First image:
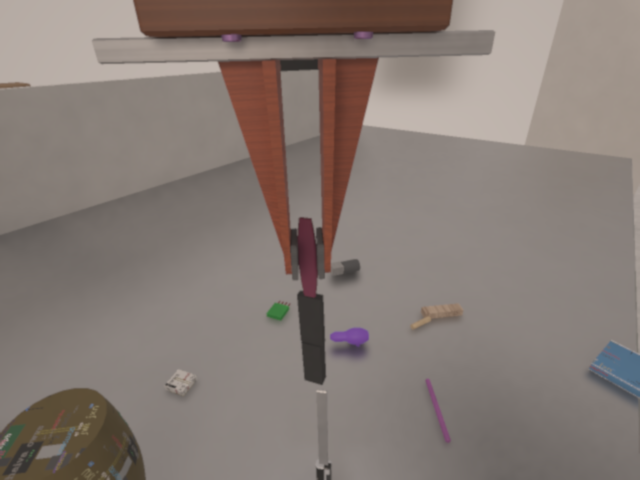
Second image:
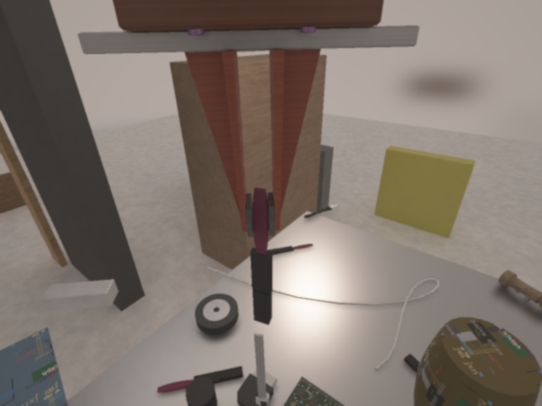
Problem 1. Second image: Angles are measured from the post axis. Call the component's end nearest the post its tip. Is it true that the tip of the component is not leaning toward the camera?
Yes
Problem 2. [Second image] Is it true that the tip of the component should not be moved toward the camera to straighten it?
No
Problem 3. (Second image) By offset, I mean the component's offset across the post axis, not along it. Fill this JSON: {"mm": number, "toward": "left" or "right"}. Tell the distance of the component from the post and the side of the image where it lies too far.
{"mm": 3.1, "toward": "right"}
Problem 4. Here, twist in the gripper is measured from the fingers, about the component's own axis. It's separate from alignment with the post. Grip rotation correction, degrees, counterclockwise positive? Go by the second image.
+24°
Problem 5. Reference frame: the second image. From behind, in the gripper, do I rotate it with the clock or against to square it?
against
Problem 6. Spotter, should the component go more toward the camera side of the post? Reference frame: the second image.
Yes
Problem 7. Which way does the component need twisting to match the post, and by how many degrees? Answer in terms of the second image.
Counterclockwise, 11°
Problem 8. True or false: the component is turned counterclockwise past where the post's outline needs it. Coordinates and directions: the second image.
False
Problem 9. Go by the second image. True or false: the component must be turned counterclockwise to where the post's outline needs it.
True
